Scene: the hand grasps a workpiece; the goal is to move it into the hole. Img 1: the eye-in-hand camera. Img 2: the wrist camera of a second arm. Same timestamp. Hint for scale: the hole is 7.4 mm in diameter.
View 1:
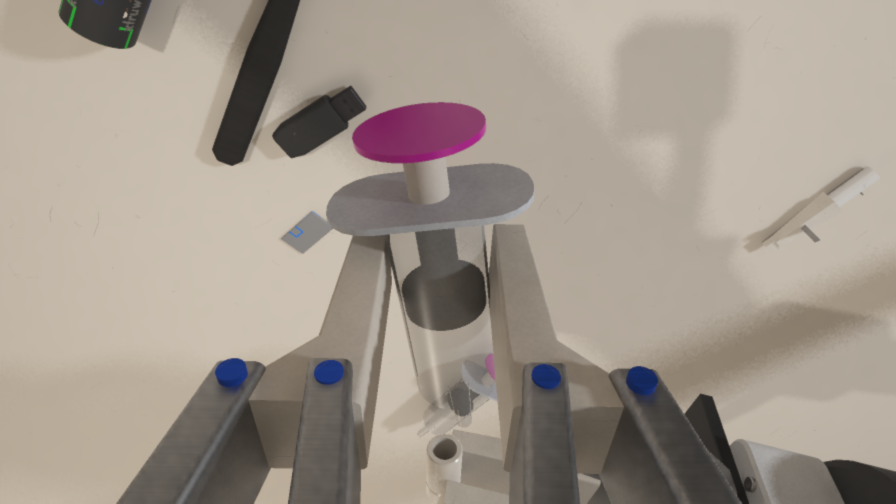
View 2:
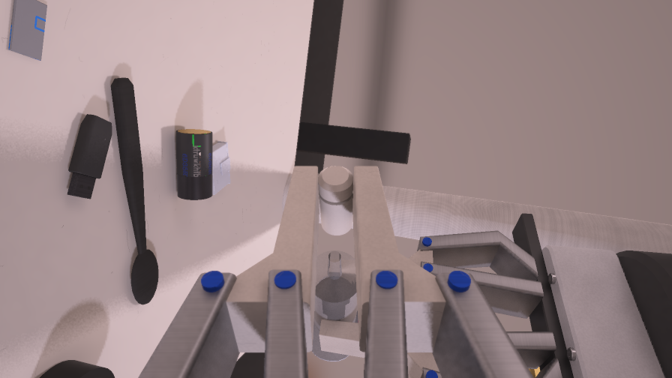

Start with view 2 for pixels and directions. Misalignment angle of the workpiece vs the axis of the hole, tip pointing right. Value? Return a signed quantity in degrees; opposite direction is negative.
1
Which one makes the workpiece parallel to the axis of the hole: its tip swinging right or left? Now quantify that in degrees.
1° left
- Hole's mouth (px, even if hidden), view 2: [337, 223]
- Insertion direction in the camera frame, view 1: [-0.03, 0.80, 0.60]
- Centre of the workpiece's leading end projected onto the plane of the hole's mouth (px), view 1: [462, 447]
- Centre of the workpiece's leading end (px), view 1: [464, 421]
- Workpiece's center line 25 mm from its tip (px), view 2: [334, 281]
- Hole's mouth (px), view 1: [444, 448]
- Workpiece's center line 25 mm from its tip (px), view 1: [454, 359]
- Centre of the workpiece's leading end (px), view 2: [334, 256]
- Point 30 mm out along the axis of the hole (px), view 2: [338, 268]
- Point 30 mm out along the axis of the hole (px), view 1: [447, 383]
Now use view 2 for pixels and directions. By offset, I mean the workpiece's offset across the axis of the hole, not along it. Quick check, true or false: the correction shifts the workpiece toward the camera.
False
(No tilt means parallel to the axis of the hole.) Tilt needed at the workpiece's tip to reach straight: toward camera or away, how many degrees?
Away, 8°
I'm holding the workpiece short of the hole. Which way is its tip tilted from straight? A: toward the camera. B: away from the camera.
A
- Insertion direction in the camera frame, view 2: [-0.02, -0.66, -0.75]
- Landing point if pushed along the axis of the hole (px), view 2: [333, 235]
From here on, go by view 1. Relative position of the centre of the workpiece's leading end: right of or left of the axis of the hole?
Right
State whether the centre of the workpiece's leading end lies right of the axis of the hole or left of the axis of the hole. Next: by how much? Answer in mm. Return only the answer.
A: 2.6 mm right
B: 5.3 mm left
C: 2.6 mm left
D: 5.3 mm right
D
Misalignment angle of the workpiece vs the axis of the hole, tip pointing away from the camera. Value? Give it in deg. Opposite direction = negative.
-2
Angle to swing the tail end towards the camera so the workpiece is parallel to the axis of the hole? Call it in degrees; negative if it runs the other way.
2
